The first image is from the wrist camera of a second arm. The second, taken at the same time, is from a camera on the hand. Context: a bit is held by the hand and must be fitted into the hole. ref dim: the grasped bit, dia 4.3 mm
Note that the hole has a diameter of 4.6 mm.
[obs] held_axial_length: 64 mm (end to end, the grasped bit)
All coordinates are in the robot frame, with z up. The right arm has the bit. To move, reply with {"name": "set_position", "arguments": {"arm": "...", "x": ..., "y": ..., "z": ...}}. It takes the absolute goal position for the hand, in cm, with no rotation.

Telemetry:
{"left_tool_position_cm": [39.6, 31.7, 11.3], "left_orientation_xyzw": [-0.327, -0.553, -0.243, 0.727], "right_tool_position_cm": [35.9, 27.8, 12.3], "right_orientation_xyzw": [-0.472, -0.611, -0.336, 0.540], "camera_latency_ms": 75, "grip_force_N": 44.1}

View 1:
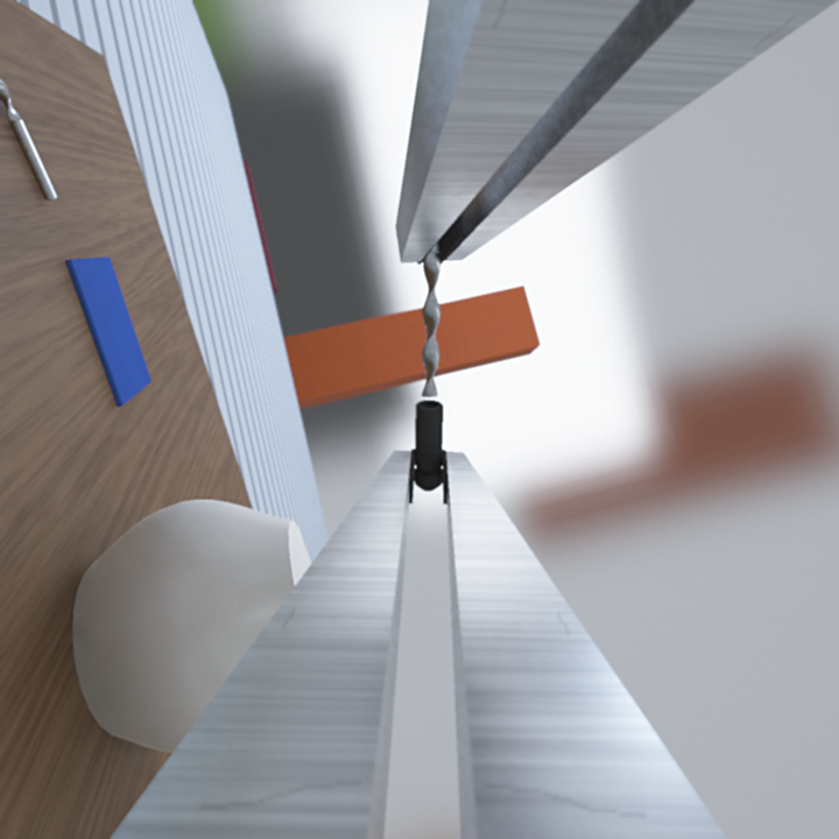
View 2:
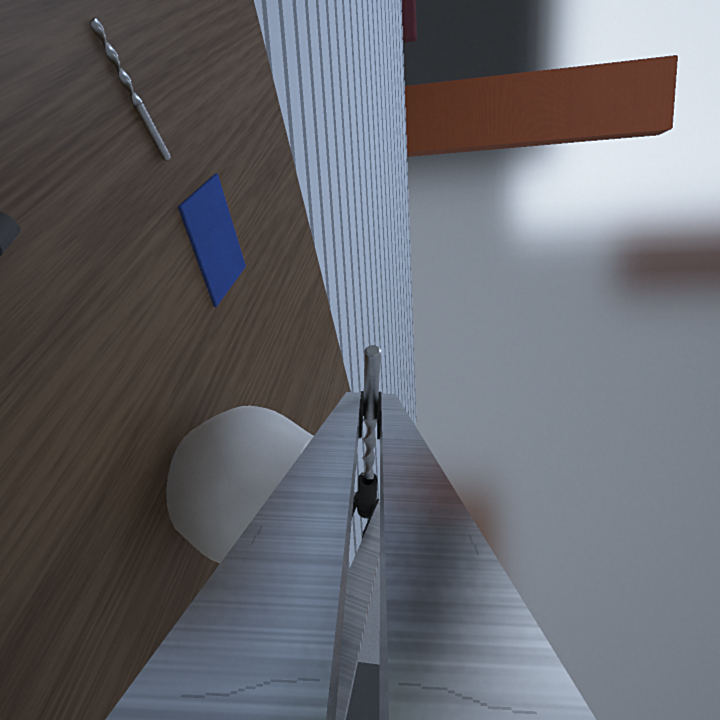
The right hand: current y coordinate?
27.8
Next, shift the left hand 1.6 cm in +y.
{"name": "set_position", "arguments": {"arm": "left", "x": 39.6, "y": 33.3, "z": 11.3}}
